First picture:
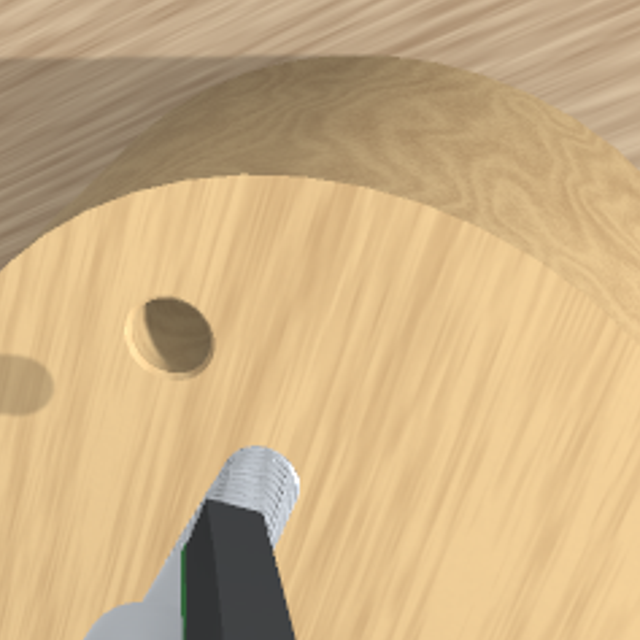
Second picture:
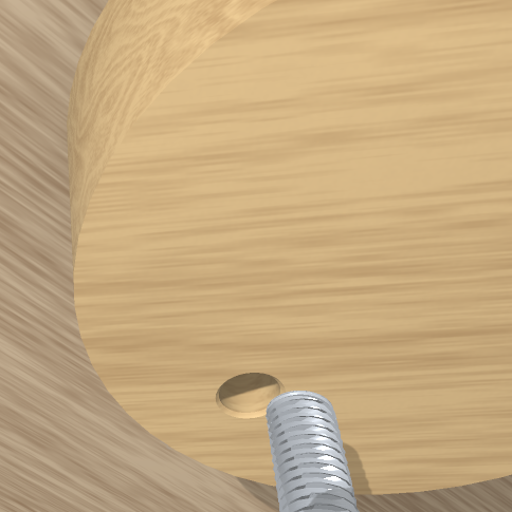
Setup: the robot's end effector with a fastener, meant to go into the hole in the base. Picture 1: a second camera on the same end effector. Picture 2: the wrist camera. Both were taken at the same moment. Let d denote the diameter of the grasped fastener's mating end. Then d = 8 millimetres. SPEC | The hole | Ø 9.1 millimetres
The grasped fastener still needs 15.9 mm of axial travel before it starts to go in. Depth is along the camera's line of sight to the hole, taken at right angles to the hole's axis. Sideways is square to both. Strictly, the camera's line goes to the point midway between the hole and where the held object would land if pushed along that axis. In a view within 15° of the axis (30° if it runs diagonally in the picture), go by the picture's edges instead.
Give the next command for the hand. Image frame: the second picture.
Tilt the fastener's back end 7° to the right, pivoting on its tip. Shift the fastener 5.5 mm to the left and 14.6 mm further from the camera. Then guide it straight in.
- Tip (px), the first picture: (260, 481)
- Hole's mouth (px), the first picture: (169, 338)
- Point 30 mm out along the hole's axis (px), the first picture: (65, 483)
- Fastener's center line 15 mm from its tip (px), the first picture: (222, 553)
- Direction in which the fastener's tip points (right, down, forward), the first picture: [0.31, -0.28, 0.91]
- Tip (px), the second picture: (299, 410)
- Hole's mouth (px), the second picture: (250, 396)
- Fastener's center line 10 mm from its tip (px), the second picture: (312, 481)
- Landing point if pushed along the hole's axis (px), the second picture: (267, 320)
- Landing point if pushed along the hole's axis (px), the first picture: (299, 403)
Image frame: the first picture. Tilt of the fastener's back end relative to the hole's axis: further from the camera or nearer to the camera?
Nearer
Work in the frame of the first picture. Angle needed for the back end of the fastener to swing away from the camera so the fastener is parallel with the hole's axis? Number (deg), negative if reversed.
+7
